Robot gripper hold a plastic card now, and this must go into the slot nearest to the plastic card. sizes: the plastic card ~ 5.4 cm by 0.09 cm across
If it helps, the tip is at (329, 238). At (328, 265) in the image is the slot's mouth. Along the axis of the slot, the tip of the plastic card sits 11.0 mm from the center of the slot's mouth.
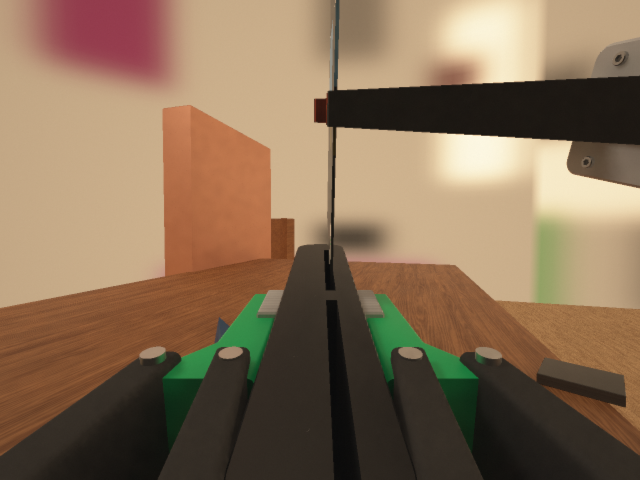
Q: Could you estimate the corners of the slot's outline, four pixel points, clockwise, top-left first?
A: (323, 249), (330, 249), (335, 290), (325, 290)
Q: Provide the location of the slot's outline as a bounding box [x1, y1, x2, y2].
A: [323, 249, 335, 290]
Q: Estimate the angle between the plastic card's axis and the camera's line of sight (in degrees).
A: 69°
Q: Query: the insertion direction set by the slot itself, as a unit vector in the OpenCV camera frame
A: [0.00, 0.98, 0.19]
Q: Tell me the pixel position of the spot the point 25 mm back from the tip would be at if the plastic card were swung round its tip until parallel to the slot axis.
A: (329, 172)
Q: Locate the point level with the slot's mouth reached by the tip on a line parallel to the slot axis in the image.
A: (329, 265)
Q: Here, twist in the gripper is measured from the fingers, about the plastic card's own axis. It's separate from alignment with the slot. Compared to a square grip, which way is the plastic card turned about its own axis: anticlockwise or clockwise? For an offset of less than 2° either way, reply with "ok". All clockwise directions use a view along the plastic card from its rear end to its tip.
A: clockwise
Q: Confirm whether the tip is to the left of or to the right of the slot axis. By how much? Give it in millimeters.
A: right, 0.3 mm
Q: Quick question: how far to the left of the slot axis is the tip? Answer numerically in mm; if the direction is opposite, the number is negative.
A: -0.3
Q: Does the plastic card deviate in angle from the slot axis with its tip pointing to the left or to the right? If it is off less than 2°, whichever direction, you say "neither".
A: neither
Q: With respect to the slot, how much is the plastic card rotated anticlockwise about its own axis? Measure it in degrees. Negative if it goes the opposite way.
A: 0
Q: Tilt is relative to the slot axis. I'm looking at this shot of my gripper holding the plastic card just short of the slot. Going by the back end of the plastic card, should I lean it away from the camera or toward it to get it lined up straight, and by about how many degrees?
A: Away from the camera, 11°
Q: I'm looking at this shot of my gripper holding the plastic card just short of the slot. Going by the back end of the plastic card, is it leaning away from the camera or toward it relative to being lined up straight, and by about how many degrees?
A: Toward the camera, 11°
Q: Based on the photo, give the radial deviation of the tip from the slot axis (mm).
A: 0.3 mm
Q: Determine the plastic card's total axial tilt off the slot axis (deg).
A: 11°
